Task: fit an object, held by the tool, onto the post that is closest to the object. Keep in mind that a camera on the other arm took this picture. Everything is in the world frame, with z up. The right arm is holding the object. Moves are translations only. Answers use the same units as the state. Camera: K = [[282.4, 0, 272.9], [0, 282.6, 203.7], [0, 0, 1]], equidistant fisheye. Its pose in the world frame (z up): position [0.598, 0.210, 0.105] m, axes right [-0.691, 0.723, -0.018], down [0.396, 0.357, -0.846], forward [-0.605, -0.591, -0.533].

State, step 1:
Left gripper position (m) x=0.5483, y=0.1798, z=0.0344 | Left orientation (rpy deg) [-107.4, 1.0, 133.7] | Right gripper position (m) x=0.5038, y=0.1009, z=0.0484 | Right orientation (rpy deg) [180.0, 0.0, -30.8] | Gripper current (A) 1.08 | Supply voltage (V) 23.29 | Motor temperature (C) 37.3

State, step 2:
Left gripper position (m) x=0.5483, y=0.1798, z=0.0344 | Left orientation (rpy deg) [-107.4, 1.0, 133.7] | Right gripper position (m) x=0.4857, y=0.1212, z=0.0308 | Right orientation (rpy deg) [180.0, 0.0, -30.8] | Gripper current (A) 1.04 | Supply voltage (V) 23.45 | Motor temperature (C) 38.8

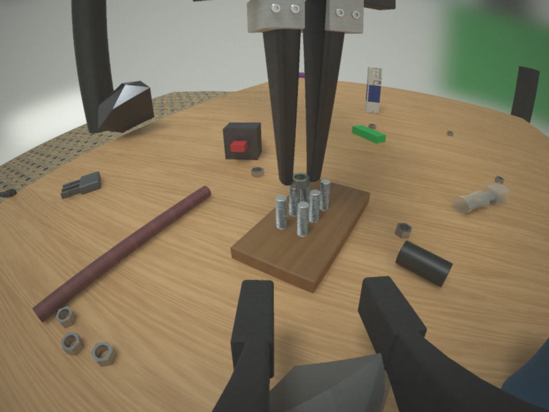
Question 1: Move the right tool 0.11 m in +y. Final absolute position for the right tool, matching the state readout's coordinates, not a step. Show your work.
Now at x=0.4857, y=0.1212, z=0.0308
Move by x=0.0000, y=0.1100, z=0.0000
x: 0.4857 + 0.0000 = 0.4857
y: 0.1212 + 0.1100 = 0.2312
z: 0.0308 + 0.0000 = 0.0308
Answer: x=0.4857, y=0.2312, z=0.0308
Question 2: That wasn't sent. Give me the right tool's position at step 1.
x=0.5038, y=0.1009, z=0.0484
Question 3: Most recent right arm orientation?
[180.0, 0.0, -30.8]
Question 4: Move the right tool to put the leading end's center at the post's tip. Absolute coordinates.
x=0.4888, y=0.1194, z=0.0304
